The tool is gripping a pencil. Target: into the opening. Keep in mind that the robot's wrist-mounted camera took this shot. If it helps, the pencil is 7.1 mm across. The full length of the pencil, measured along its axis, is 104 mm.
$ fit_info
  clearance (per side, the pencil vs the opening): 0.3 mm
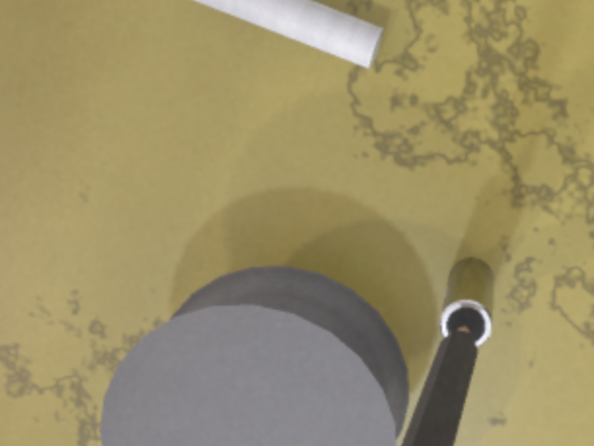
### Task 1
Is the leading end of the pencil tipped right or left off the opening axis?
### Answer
Right
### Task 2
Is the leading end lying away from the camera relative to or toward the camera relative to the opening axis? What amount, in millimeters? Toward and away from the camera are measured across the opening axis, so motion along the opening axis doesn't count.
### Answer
0.2 mm away
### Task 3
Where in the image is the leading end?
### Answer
(465, 327)
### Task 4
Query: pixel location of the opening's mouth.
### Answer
(466, 325)
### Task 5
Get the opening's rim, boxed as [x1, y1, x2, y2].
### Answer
[446, 306, 486, 344]
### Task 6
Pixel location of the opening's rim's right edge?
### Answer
(486, 328)
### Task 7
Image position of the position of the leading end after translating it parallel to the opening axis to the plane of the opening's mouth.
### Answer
(465, 326)
